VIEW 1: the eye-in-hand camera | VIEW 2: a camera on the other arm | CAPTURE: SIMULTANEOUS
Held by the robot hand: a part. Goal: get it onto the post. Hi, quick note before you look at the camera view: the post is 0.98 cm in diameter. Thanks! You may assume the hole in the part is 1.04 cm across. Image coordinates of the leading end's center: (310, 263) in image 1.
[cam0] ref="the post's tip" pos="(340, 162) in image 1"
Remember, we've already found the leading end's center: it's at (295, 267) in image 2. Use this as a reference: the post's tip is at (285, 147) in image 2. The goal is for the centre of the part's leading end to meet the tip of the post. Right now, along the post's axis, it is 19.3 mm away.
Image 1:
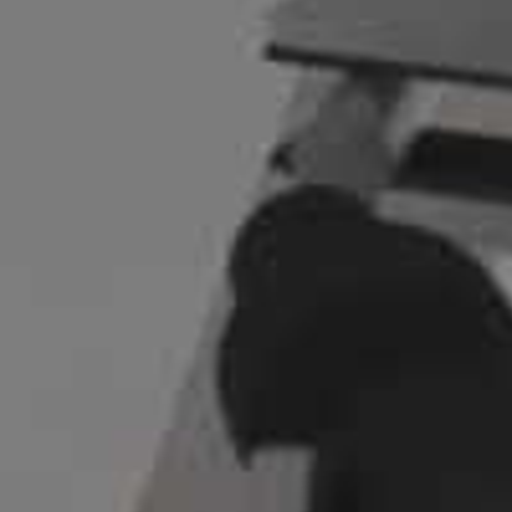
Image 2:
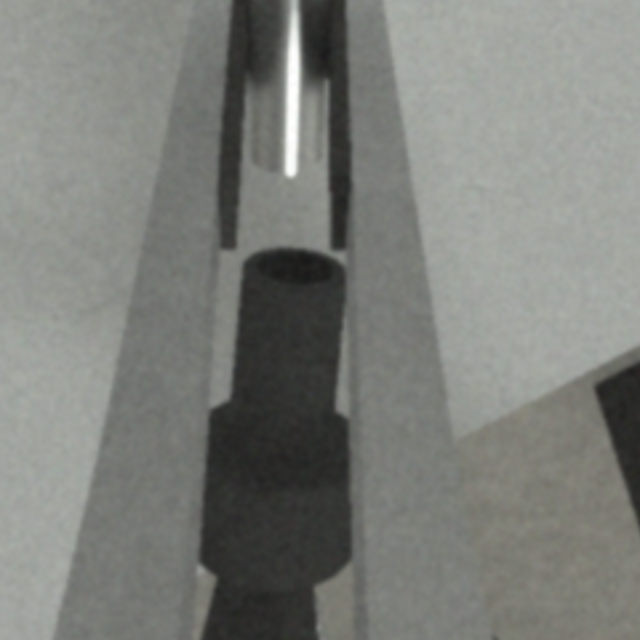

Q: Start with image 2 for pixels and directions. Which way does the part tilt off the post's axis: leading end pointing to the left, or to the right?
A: Right

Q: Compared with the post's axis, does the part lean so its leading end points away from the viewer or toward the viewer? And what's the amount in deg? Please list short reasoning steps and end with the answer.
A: Leading end at (295, 267)
30 mm back along its center line: (274, 485)
If it were straight, that would be at (291, 416)
The difference has a component of 81.8 px toward the viewer
At about 6.58 px/mm, that's 81.8 / 6.58 = 12.4 mm
Its back end leans asin(12.4 / 30) = 24° that way, so its leading end points away from the viewer
Answer: Away, 24 degrees

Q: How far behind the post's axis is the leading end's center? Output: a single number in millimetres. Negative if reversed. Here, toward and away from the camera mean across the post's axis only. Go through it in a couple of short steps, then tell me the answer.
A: Image 2: leading end at (295, 267), post at (285, 147)
Image 1: leading end at (310, 263), post at (340, 162)
Let g be the gap along the axis, d the offset away from image 2's camera, and s the offset to the right in image 2
s ≈ 1.7 mm
In image 2 it looks 15.5 mm out along the axis: 0.74 g - 0.67 d + 0.01 s = 15.5
In image 1 it looks 8.6 mm out along the axis: 0.42 g + 0.47 d + 0.77 s = 8.6
Solving: g = 19.3 mm, d = -1.8 mm
Answer: -1.8
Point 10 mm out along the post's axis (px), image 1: (314, 202)
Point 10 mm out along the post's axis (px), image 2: (284, 205)
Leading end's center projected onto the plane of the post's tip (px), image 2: (299, 157)
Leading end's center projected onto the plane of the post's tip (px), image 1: (360, 181)
